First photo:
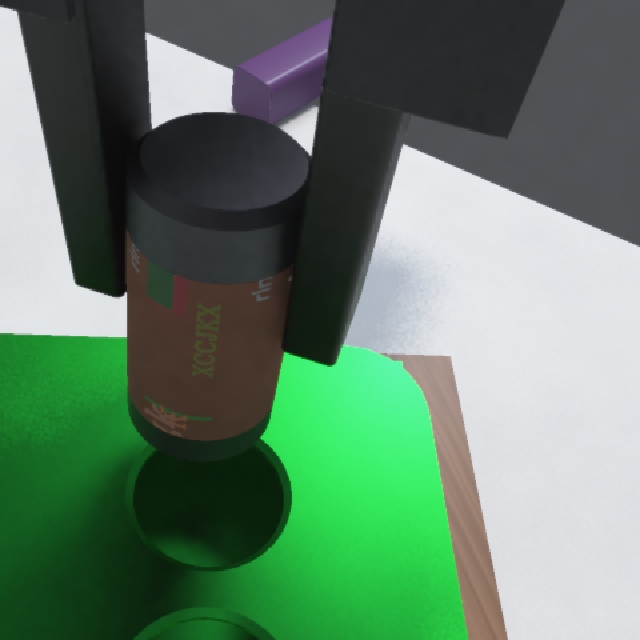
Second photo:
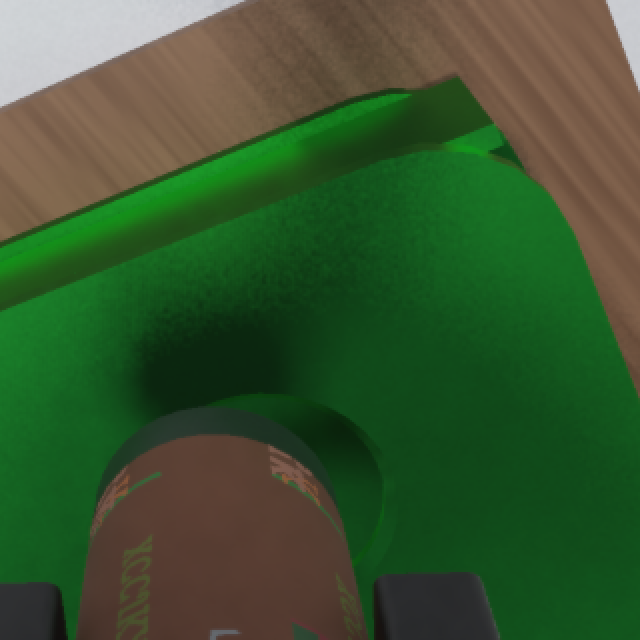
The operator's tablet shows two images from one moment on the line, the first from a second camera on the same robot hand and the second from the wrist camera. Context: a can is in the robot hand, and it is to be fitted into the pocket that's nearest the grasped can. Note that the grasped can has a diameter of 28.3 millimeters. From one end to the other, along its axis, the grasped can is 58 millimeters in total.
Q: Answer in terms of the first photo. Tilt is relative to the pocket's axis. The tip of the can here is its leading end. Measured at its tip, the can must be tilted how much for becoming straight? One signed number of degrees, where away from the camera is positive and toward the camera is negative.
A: +5°

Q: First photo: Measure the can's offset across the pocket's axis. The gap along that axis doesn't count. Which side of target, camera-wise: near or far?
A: Far.

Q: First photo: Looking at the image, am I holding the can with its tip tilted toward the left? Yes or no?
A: Yes

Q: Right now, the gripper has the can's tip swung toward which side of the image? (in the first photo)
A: Left

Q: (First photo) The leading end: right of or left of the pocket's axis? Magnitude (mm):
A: Left, 2.9 mm

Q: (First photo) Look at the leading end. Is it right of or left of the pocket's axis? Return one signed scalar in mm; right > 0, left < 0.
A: -2.9
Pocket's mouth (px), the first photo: (209, 491)
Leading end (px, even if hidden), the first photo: (199, 408)
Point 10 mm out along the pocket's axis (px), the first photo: (210, 467)
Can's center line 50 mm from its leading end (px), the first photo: (220, 203)
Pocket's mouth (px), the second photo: (265, 507)
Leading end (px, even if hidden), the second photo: (215, 509)
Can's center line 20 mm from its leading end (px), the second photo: (219, 615)
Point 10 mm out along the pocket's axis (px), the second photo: (270, 558)
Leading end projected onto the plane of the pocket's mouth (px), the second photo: (212, 444)
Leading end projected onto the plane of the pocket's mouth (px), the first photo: (197, 443)

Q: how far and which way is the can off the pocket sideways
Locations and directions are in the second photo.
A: 6.2 mm left

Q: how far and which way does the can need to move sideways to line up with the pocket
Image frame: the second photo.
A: 6.2 mm right
